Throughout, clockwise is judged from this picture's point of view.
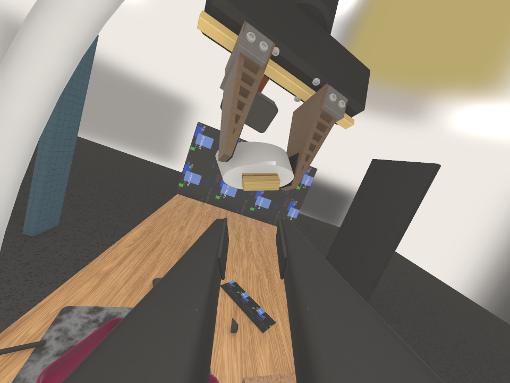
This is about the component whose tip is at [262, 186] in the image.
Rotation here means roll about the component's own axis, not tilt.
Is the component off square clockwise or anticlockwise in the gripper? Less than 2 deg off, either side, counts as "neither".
Anticlockwise
